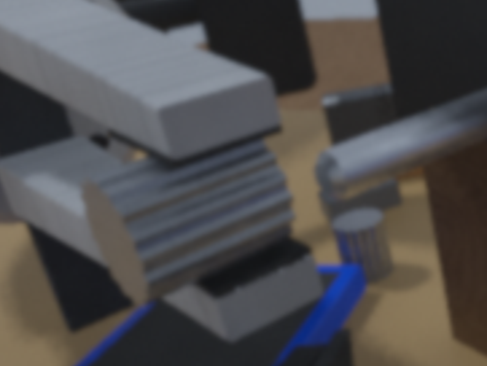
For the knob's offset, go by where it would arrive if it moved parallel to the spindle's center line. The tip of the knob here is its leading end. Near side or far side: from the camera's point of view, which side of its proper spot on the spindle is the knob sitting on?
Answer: Far side
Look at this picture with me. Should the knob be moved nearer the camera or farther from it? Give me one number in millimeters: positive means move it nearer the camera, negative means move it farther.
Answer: +1.4 mm
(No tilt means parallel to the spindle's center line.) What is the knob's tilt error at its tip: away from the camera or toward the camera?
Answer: The tip is off by 2.4° away from the camera.
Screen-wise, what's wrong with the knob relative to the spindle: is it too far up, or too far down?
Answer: It's too far up on the screen.
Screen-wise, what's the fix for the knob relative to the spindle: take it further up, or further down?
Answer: Take it further down on the screen.
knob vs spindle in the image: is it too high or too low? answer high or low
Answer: high
